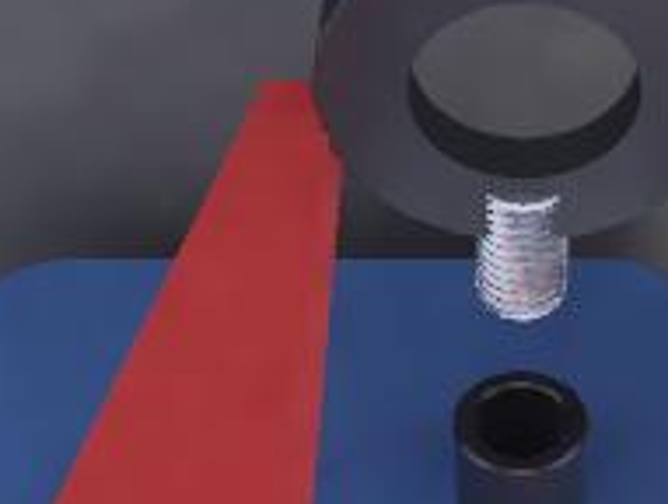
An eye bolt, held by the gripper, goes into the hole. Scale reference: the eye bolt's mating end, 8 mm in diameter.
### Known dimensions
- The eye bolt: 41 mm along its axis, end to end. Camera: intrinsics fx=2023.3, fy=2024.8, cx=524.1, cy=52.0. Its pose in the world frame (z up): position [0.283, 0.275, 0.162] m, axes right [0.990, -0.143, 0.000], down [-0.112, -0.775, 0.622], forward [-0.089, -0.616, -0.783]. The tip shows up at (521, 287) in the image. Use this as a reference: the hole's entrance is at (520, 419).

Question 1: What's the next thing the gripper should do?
Tilt the eye bolt's rear end 2 degrees away from the camera, pivoting on its tip. Move the eye bolt 0.2 cm towards the camera. Then guide it straight in.
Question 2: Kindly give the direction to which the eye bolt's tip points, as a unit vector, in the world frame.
[-0.15, -0.99, -0.04]
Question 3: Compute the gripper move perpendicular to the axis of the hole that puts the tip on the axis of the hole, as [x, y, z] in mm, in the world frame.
[-0.1, 0.0, 1.6]
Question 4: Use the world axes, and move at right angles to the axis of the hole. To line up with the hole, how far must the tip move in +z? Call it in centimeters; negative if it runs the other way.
+0.2
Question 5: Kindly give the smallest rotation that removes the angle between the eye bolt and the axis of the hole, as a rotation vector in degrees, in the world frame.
[-2, 0, 1]
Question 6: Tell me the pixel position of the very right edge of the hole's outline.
(566, 419)
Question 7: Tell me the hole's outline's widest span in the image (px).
92 px
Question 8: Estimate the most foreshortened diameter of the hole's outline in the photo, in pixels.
70 px
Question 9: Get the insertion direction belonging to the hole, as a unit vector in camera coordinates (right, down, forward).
[0.00, 0.78, 0.62]
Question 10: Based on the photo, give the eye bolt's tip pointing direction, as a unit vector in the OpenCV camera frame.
[-0.01, 0.76, 0.65]
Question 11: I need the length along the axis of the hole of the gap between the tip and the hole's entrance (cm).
1.5 cm
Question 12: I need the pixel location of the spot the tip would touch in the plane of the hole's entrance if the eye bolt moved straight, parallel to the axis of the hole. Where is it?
(521, 405)
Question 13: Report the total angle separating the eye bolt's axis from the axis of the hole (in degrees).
2 degrees
